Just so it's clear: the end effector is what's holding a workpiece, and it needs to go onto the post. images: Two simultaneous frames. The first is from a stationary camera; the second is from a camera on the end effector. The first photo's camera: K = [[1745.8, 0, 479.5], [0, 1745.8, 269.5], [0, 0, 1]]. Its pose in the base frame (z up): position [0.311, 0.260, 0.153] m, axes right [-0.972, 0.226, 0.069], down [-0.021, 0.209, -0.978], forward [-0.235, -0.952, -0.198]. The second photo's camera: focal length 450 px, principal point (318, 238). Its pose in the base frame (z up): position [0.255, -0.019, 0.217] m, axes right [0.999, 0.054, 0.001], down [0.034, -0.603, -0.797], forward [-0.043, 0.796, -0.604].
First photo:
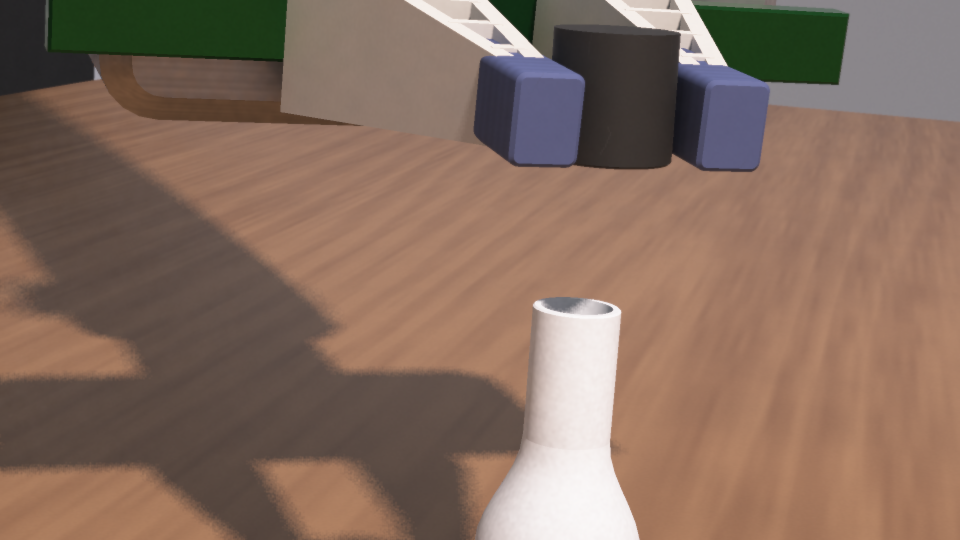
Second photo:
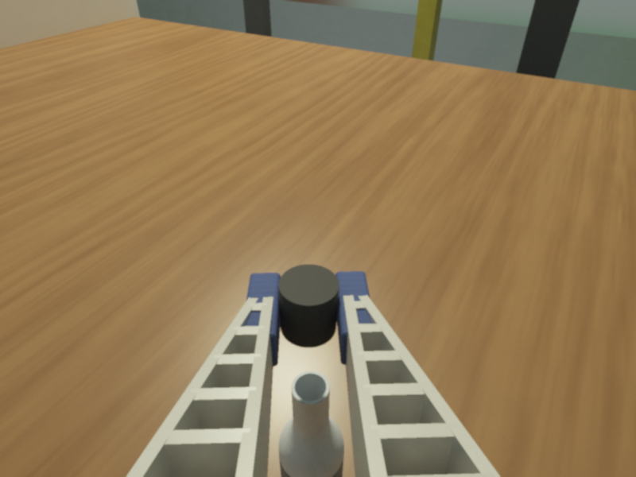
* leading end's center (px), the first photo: (608, 160)
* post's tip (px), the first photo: (577, 306)
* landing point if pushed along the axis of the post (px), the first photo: (595, 316)
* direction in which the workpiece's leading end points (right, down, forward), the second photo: [-0.02, 0.80, 0.60]
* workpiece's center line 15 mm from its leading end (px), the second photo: (308, 285)
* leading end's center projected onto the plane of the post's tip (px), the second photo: (309, 370)
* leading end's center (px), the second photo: (308, 326)
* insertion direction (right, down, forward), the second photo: [0.00, 0.80, 0.60]
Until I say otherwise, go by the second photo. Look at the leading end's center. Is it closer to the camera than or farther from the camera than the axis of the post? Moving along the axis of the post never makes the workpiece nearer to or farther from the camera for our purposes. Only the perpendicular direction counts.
farther
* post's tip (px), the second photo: (310, 386)
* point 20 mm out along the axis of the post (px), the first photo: (590, 147)
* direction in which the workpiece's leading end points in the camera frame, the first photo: [-0.05, 0.98, 0.20]
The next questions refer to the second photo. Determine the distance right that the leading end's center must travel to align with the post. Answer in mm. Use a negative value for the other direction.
0.3
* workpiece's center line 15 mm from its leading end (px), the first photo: (616, 34)
